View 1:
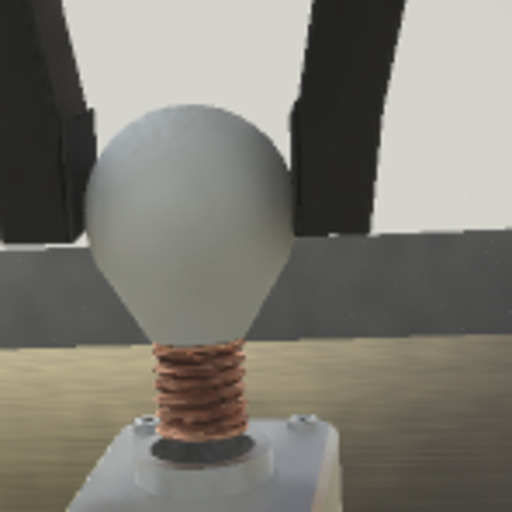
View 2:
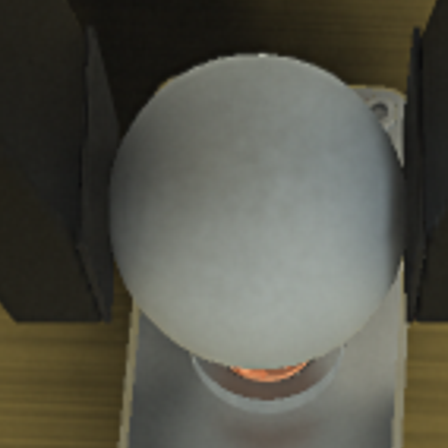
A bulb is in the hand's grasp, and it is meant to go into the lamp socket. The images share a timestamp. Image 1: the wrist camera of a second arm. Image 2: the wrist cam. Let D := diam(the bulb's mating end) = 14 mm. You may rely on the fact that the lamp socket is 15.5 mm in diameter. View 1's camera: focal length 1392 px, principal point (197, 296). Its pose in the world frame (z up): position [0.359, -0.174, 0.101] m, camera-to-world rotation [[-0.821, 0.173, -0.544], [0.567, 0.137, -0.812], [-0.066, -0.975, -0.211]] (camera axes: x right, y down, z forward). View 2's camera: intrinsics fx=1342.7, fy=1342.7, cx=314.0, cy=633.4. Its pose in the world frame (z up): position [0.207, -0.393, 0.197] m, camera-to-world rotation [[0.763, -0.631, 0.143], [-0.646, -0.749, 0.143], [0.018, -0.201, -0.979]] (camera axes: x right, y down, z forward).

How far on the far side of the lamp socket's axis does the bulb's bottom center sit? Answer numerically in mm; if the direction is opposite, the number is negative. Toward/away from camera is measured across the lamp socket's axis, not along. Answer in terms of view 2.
-1.7

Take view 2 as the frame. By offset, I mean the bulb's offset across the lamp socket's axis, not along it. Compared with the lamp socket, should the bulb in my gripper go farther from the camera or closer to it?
It should go farther from the camera.

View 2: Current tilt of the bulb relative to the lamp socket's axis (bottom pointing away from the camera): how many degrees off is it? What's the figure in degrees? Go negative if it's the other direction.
3

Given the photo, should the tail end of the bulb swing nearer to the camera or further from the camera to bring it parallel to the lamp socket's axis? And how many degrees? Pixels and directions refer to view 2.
Further, 3°

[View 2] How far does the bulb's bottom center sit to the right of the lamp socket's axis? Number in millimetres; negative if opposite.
-0.1
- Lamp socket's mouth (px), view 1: (202, 446)
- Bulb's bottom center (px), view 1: (202, 430)
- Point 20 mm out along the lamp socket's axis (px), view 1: (193, 312)
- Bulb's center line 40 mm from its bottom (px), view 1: (187, 156)
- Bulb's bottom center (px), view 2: (266, 331)
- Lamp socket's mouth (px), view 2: (266, 325)
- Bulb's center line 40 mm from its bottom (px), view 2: (256, 179)
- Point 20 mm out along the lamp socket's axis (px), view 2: (263, 249)
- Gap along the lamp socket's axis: 1.8 mm
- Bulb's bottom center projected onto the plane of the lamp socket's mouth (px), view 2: (266, 337)
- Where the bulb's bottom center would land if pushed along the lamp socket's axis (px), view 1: (203, 442)

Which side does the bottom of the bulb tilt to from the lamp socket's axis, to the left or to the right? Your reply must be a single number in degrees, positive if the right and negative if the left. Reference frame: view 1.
-1

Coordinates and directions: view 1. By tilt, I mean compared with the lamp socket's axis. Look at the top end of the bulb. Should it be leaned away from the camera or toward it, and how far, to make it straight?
Toward the camera, 3 degrees

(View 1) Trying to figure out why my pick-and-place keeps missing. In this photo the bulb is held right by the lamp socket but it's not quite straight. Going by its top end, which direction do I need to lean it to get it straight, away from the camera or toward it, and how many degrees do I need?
Toward the camera, 3°

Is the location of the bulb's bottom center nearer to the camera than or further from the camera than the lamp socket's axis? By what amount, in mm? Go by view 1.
Further, 1.7 mm
